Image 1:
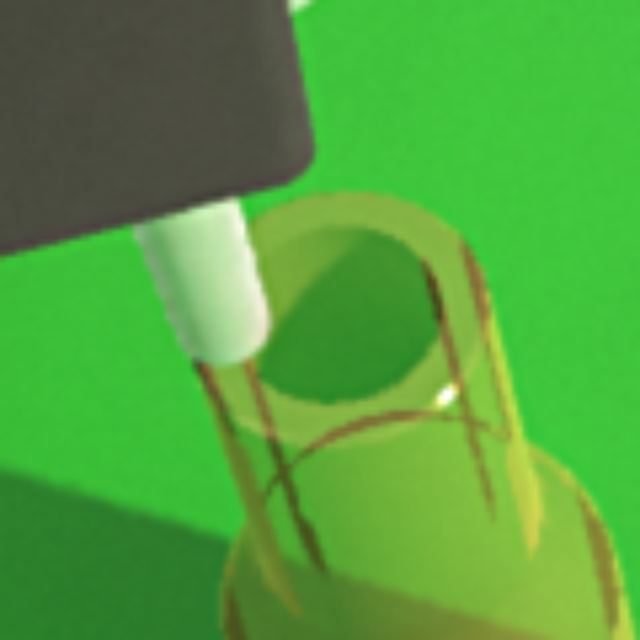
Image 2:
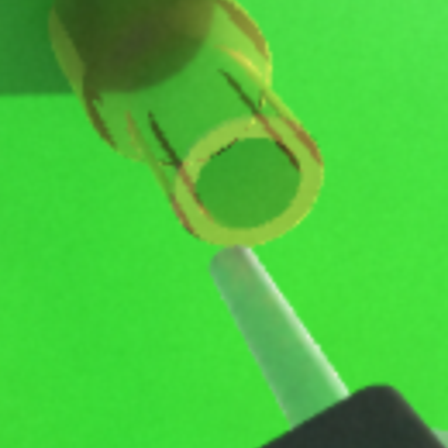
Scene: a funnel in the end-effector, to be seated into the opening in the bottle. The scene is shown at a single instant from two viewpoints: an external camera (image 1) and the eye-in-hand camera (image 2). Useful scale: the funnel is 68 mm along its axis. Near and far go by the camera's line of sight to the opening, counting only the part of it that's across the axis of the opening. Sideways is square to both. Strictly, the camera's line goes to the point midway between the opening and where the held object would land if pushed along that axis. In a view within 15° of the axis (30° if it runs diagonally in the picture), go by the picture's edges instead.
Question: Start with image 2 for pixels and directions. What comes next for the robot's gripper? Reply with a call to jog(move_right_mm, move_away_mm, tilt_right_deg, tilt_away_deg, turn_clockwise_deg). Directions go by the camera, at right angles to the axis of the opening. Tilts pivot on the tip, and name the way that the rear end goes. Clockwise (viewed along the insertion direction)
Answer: jog(6.2, -3.7, 0, -4, 0)
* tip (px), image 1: [222, 323]
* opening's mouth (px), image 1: [337, 314]
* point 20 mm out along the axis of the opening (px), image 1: [276, 108]
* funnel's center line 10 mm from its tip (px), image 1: [191, 231]
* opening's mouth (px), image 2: [247, 184]
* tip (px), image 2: [231, 264]
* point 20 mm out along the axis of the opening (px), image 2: [306, 268]
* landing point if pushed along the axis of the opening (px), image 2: [213, 234]
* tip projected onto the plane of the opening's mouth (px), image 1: [245, 394]
